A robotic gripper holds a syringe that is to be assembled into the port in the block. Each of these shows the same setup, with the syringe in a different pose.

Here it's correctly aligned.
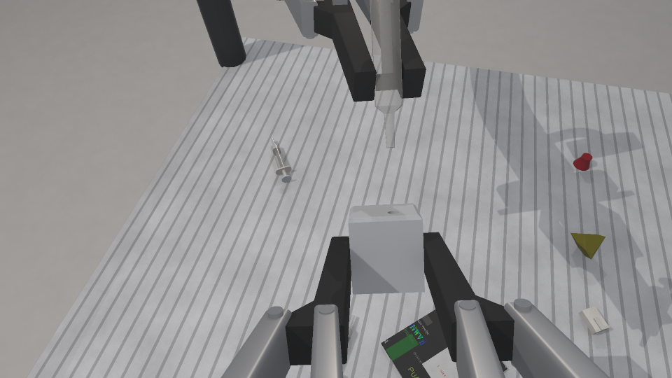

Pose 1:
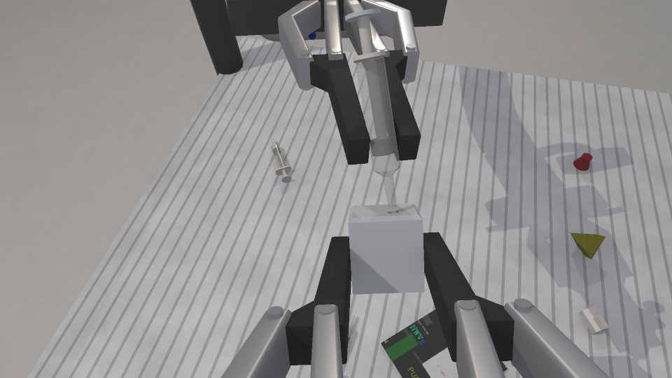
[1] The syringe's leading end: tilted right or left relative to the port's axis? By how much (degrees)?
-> 6.2 degrees right
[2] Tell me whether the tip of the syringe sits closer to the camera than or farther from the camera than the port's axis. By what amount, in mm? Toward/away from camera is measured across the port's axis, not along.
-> 0.1 mm closer
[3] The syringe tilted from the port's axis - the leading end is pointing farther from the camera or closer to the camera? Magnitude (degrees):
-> 3.3 degrees farther

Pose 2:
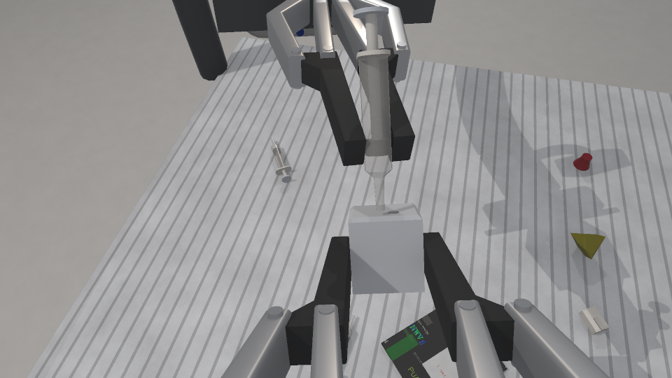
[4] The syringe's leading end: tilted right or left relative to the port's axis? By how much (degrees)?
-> 0.0 degrees
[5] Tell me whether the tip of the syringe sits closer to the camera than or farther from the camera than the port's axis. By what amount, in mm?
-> 4.1 mm closer
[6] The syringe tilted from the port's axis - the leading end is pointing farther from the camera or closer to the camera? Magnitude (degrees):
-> 0.8 degrees farther

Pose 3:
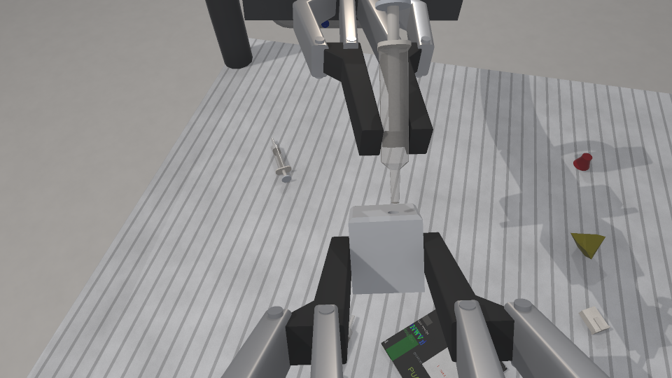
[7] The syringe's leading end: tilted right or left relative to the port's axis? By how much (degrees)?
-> 1.6 degrees left
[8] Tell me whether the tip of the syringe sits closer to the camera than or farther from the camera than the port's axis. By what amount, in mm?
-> 3.9 mm closer
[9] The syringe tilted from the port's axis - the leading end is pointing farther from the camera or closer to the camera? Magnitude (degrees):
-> 1.5 degrees closer

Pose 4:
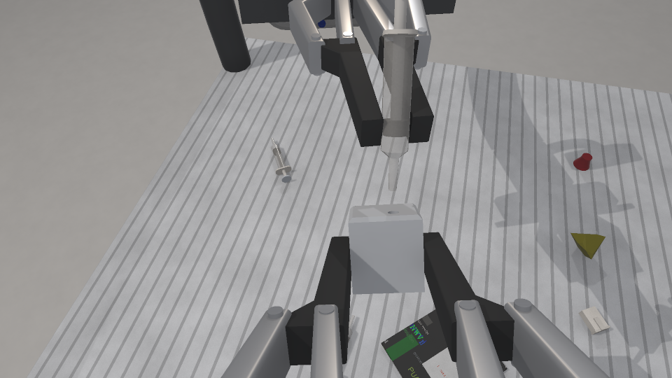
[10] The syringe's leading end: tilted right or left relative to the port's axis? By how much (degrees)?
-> 4.7 degrees left
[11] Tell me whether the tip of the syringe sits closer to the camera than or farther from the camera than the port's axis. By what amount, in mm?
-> 0.2 mm closer
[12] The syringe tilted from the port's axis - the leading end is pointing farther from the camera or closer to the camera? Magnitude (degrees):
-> 5.3 degrees farther

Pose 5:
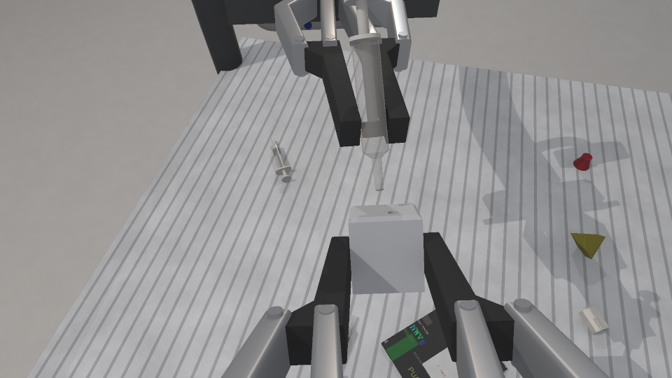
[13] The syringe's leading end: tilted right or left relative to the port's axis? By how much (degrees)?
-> 2.8 degrees right
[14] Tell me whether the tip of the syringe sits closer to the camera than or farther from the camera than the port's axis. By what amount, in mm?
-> 3.0 mm farther
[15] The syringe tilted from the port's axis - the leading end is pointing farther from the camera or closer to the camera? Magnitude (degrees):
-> 0.8 degrees farther

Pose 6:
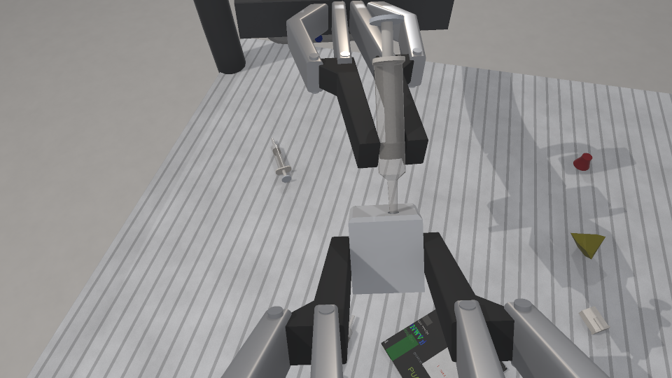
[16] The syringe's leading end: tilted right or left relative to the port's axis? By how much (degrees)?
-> 0.3 degrees left
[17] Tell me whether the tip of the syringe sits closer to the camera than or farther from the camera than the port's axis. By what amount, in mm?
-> 0.2 mm farther
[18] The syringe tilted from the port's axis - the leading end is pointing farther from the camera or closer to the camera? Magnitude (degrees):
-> 0.0 degrees

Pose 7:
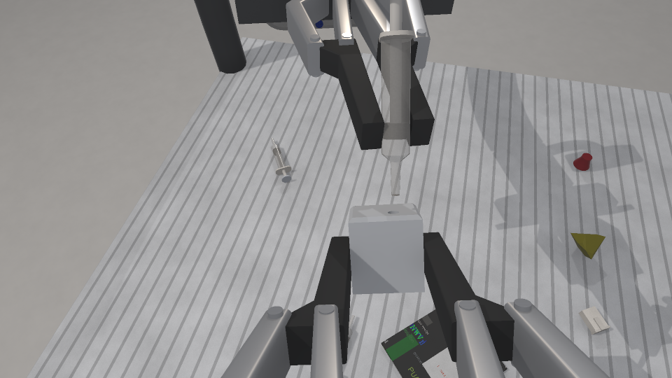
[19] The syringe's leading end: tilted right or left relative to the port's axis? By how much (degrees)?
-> 2.4 degrees left
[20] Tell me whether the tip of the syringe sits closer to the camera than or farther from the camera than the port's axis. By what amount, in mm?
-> 3.7 mm closer
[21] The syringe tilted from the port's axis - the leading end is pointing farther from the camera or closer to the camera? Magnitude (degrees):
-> 0.6 degrees farther
